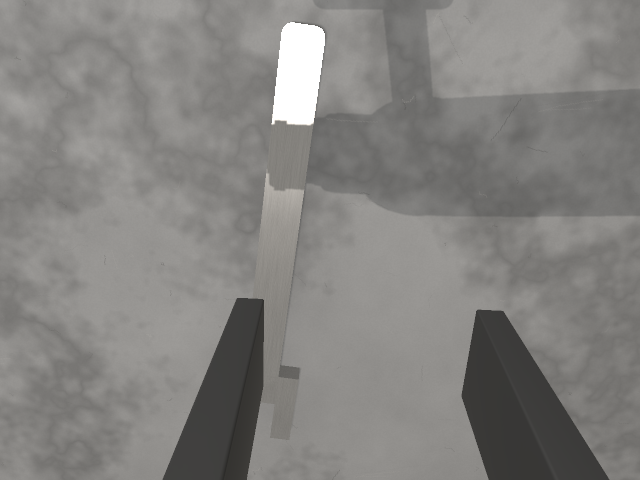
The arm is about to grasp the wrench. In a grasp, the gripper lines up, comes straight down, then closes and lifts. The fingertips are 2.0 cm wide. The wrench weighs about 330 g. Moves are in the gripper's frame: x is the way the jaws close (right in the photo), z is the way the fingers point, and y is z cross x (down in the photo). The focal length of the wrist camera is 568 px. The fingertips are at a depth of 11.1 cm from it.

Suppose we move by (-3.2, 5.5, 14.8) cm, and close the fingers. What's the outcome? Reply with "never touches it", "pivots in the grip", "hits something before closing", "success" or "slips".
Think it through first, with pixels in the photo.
Open fingertips: (229, 264) and (314, 268)
Their height above the table: 0.6 cm
Way in: clear.
The fingers overlap it by 0.4 cm from their tips.
Width at the pads: 1.8 cm
Once gripped, the pads press on it head-on.
Weight: about 330 g
Center of mass: (274, 275), 0.6 cm horizontally from the middle of where it's gripped
The pads can hold that.
Answer: success

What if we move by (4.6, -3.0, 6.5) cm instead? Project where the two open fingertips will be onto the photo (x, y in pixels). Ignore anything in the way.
(455, 131) and (598, 138)

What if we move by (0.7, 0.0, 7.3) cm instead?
(311, 214) and (439, 220)

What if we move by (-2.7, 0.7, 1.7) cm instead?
(154, 325) and (330, 333)

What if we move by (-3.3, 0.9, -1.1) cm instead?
(76, 410) and (294, 421)
